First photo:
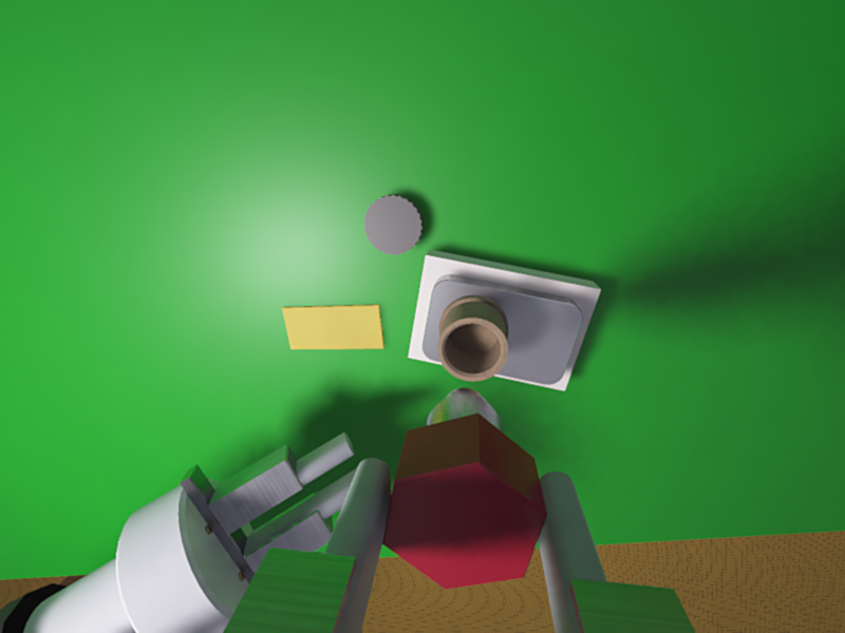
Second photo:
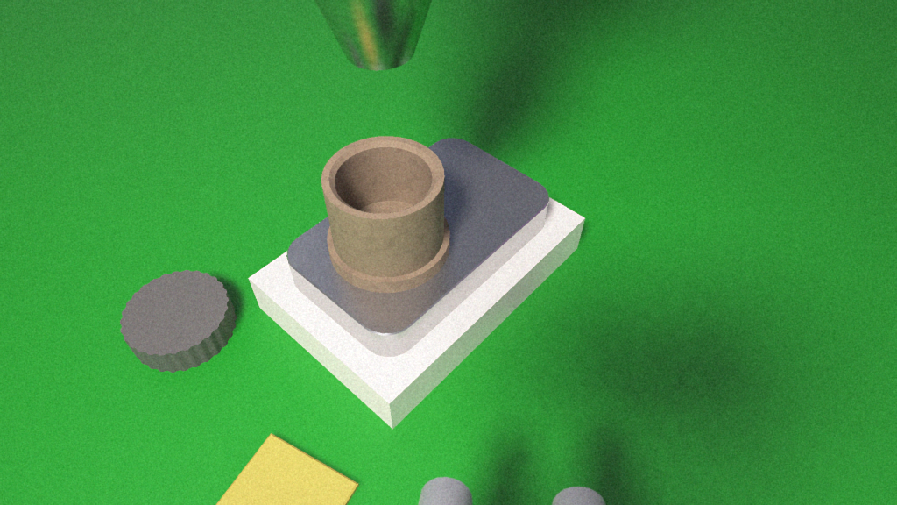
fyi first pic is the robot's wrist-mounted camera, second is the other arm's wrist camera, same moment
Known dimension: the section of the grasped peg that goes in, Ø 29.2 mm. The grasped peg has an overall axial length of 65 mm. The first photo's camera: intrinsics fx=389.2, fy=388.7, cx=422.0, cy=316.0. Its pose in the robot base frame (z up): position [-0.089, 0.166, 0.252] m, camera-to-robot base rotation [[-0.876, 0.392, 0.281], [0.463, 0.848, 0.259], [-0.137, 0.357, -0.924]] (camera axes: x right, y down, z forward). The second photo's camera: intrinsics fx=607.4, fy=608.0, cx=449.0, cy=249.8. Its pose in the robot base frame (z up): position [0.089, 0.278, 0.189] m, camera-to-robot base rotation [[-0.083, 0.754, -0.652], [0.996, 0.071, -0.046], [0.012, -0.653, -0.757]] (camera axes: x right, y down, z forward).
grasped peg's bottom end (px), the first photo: (464, 404)
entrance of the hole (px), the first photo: (472, 350)
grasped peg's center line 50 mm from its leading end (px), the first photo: (462, 492)
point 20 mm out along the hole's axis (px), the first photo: (471, 368)
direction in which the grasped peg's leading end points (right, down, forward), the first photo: [0.12, -0.33, 0.94]
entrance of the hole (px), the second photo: (383, 175)
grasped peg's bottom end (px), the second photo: (380, 52)
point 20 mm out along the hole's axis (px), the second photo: (378, 121)
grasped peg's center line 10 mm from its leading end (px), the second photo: (376, 12)
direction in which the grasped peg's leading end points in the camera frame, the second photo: [0.00, 0.68, 0.73]
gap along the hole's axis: 44 mm
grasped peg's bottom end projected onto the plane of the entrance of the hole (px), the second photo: (391, 185)
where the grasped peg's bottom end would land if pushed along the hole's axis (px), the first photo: (467, 358)

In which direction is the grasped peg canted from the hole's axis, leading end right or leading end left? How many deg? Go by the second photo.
right, 1 degree

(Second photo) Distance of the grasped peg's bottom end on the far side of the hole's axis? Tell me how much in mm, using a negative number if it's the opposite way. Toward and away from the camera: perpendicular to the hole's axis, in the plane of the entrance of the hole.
-5

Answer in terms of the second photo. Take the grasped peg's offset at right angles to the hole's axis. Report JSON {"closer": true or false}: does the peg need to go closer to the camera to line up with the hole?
{"closer": false}

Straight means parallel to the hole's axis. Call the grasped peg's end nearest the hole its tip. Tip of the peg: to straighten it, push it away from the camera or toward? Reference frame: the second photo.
Away
